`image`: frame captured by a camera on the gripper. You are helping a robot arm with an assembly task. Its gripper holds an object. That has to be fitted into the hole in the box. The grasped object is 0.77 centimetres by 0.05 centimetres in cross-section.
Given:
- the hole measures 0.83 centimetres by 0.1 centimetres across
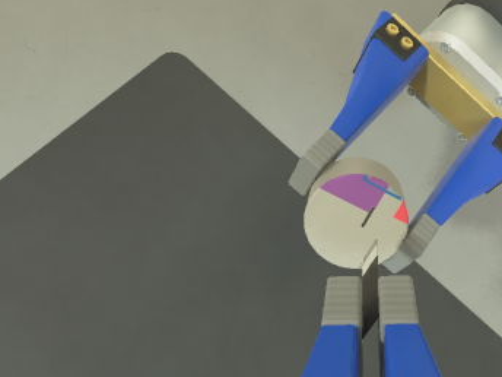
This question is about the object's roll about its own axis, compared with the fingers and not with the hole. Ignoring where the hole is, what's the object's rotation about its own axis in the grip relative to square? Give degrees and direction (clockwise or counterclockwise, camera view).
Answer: 30.2° clockwise
